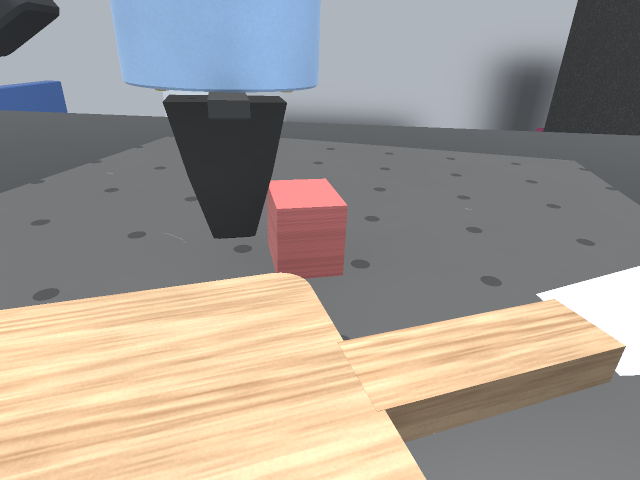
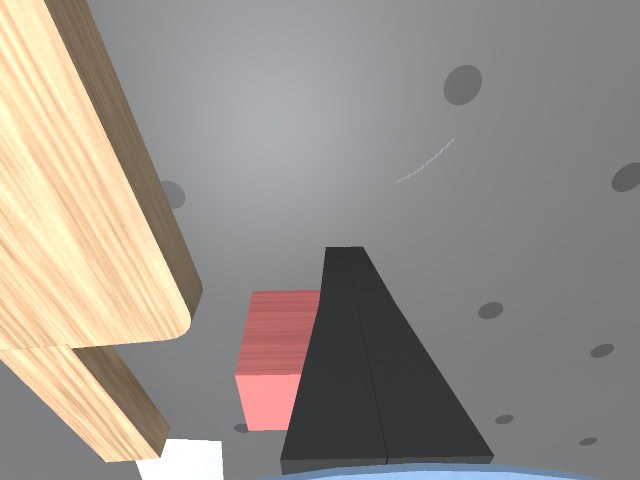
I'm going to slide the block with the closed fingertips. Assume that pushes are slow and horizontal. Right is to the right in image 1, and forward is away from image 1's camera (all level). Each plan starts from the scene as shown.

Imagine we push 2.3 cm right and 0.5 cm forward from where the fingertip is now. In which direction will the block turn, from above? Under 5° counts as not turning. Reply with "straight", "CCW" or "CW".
CW

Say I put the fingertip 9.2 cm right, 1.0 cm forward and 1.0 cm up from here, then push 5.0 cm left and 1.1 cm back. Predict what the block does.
It slides along with almost no turn.

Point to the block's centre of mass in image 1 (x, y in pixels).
(303, 226)

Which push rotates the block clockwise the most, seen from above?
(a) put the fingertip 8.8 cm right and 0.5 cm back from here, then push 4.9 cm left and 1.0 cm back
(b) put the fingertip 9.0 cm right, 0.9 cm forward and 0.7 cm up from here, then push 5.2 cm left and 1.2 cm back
(a)

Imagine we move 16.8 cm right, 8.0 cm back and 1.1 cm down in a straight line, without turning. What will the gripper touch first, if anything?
The block

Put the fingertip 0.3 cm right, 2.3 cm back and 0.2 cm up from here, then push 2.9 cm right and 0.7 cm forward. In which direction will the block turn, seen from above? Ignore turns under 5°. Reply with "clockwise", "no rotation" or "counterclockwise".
counterclockwise

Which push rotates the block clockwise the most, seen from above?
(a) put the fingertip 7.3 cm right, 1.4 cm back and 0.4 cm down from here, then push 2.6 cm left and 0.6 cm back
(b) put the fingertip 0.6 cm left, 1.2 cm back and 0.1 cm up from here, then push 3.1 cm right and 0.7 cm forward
(a)
